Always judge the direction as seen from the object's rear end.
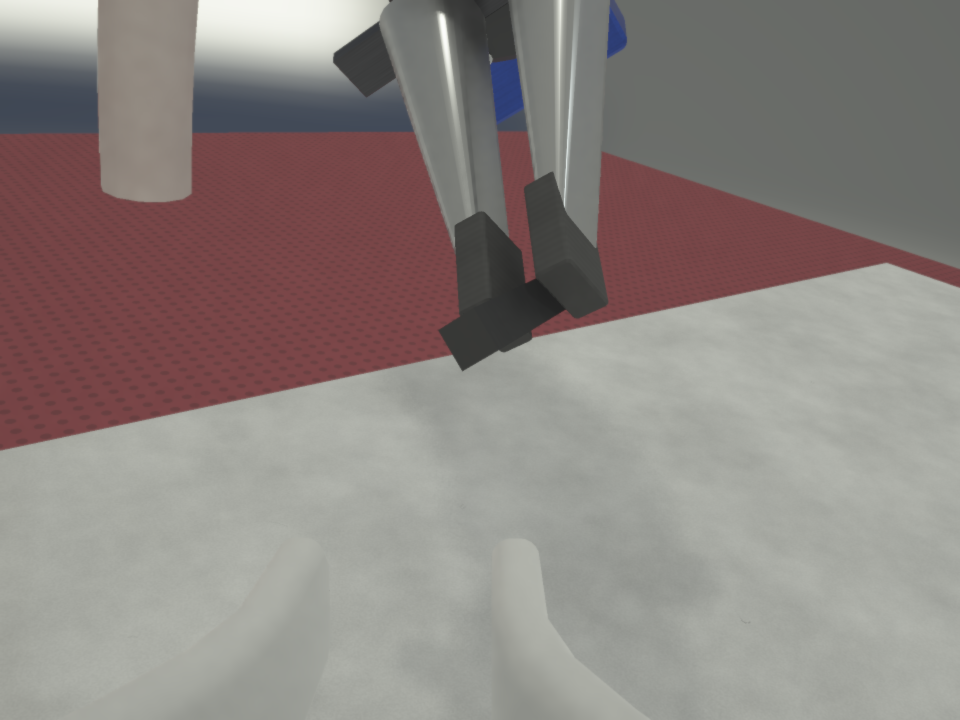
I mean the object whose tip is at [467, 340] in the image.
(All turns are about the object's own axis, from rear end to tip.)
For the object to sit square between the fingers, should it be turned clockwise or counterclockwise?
Counterclockwise
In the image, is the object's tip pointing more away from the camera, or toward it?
Toward
